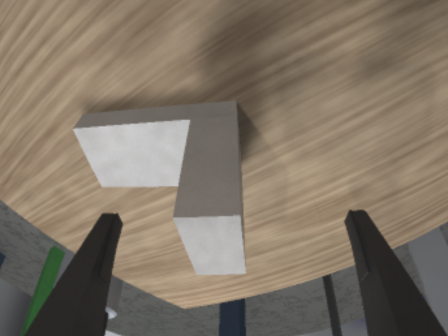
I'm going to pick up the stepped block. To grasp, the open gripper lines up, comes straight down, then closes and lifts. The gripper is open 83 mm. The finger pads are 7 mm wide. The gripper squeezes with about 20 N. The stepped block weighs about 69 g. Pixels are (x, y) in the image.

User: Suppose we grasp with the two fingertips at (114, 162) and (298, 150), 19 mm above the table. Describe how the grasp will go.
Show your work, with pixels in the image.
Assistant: Way in: clear.
The fingers overlap it by 43 mm from their tips.
Width at the pads: 19 mm
Once gripped, the pads press on it head-on.
Weight: about 69 g
Center of mass: (185, 170), 15 mm horizontally from the middle of where it's gripped
The pads can hold that.
Answer: It's held firmly, and lifts cleanly.
